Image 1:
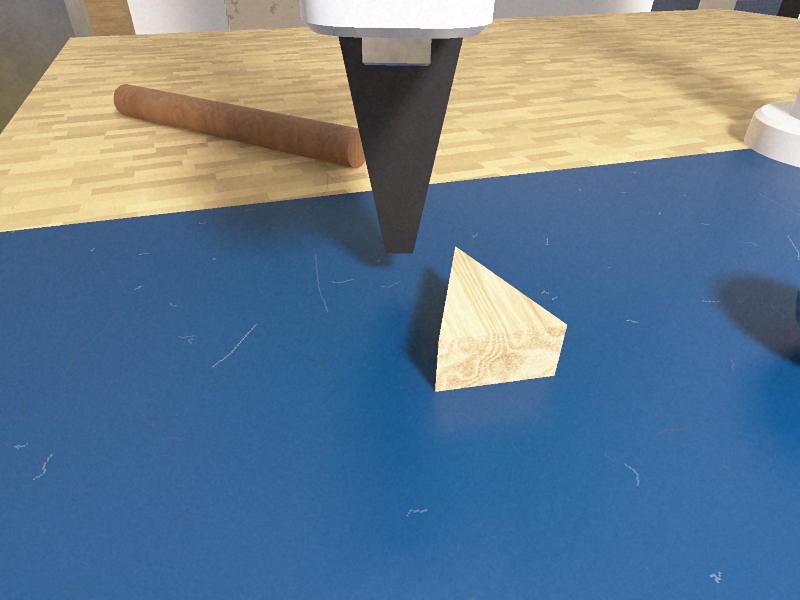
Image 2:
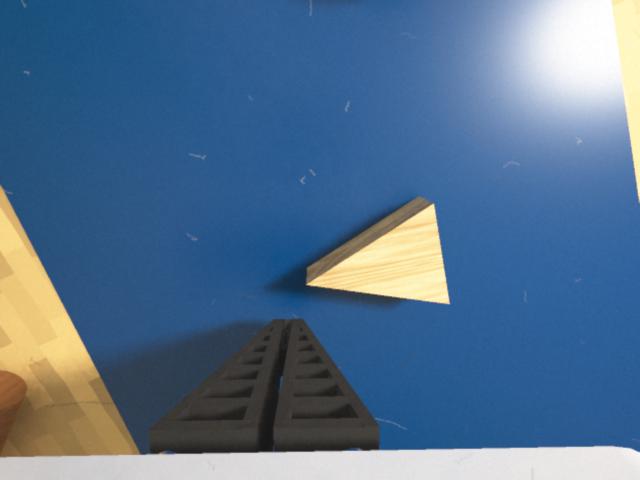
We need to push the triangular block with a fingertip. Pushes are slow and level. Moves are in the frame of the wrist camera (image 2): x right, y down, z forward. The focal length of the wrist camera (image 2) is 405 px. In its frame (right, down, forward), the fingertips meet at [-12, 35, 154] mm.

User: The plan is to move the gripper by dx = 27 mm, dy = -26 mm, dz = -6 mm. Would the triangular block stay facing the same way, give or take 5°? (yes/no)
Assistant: no
